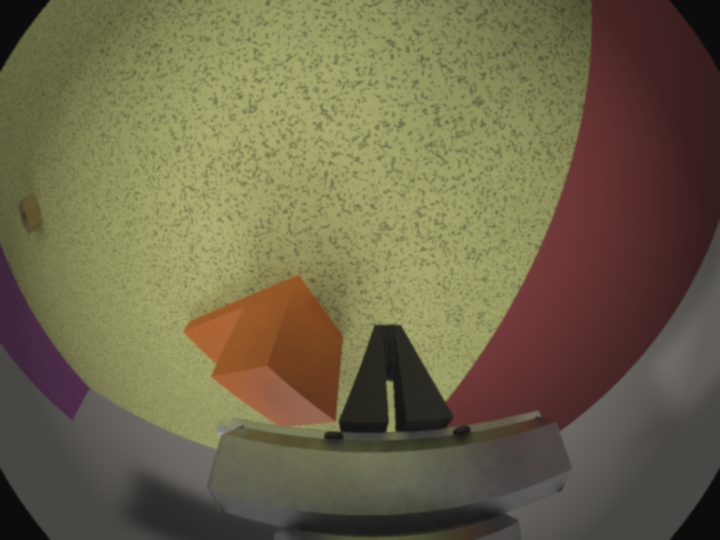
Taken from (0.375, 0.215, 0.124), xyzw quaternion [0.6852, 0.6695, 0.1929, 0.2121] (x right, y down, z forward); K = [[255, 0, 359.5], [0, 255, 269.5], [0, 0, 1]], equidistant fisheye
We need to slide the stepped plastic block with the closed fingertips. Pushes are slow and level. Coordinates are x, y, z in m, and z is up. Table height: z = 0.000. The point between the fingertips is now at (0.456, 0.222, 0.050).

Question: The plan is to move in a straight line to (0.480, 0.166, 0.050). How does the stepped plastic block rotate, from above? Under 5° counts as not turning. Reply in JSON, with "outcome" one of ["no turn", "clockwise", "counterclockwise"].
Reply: {"outcome": "counterclockwise"}

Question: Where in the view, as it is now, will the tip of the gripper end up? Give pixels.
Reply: (274, 362)

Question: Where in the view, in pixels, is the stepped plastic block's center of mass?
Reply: (270, 350)

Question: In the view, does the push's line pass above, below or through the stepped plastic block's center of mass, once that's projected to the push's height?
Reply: Above it
